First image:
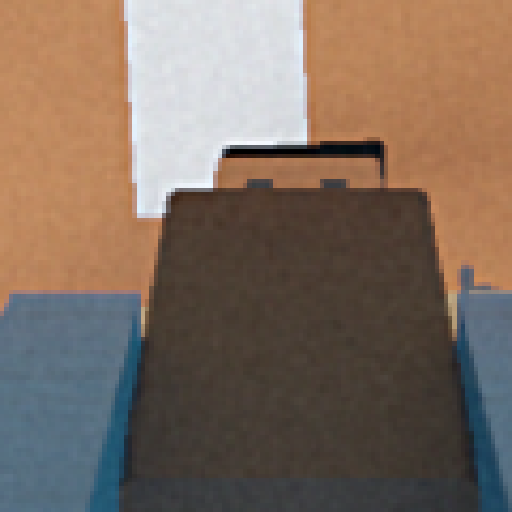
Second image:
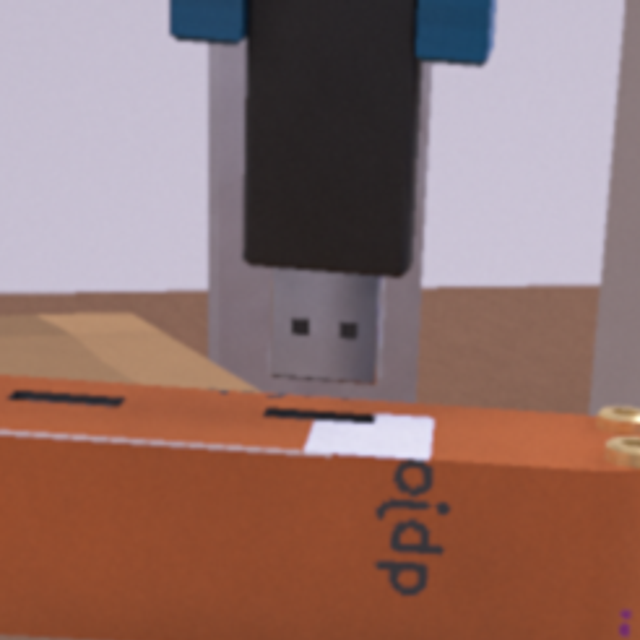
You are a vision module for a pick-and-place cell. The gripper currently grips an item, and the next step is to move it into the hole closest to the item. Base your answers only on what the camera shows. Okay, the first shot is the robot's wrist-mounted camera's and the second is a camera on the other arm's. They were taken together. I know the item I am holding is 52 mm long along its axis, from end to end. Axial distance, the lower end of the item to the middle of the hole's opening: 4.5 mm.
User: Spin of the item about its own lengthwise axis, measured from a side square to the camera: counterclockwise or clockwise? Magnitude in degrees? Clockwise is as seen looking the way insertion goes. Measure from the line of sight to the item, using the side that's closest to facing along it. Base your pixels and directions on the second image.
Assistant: clockwise, 7°
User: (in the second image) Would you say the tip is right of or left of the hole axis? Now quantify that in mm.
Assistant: 0 mm
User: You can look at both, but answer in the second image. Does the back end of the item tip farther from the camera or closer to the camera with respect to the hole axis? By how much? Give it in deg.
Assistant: farther, 2°
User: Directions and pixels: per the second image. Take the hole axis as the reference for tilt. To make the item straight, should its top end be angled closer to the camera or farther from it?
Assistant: It should be angled closer to the camera.
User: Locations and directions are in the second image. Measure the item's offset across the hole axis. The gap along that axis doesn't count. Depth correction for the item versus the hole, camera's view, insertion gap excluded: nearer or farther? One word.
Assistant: farther
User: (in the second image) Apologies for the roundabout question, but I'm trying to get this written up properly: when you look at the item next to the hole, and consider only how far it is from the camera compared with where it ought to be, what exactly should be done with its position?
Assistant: Move it farther from the camera
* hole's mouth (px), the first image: (303, 175)
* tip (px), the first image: (297, 186)
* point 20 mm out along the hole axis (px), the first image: (305, 269)
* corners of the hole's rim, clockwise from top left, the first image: (219, 146), (384, 138), (387, 204), (222, 211)
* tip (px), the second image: (325, 377)
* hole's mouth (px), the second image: (320, 415)
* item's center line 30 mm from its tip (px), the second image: (334, 93)
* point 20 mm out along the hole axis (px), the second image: (325, 234)
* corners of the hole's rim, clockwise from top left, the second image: (266, 407), (376, 414), (374, 424), (262, 417)
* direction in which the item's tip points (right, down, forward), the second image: [-0.08, 0.93, 0.36]
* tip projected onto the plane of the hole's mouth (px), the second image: (324, 417)
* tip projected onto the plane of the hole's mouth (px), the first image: (296, 167)
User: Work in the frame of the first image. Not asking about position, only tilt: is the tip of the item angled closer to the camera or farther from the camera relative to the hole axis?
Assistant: closer
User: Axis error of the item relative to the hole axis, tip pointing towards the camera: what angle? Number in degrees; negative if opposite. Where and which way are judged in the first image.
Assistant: 2
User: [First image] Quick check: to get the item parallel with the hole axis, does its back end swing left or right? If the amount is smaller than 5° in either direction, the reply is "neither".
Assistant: neither
